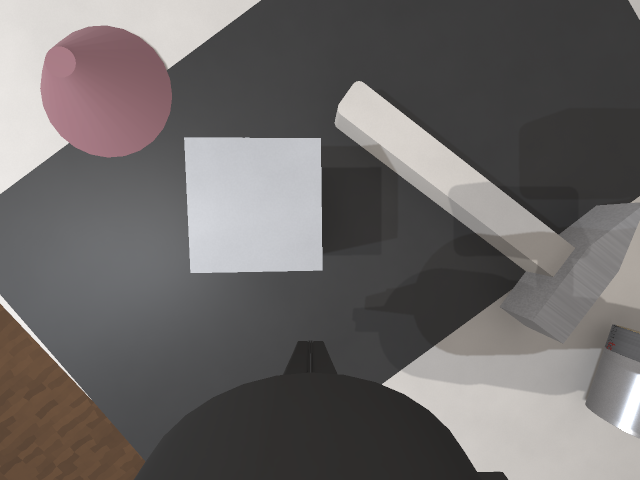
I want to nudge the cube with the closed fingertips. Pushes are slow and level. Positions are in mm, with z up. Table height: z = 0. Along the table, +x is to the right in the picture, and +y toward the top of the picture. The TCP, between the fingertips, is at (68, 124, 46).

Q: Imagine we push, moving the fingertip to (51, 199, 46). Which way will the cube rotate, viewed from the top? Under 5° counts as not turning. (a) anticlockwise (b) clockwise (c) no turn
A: a

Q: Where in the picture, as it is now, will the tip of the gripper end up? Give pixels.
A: (273, 193)

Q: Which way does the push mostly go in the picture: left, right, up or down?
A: up

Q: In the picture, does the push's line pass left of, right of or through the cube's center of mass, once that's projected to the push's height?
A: Right of it

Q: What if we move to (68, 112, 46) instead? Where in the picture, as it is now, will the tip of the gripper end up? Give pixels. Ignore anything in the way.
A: (310, 372)
